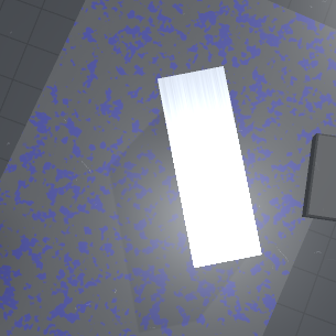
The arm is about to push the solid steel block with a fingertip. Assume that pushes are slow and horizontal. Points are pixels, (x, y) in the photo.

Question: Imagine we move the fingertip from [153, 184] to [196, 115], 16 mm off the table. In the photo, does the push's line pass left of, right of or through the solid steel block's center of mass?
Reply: Left of it

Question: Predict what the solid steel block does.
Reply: It slides, and turns clockwise by about 25° (seen from above).
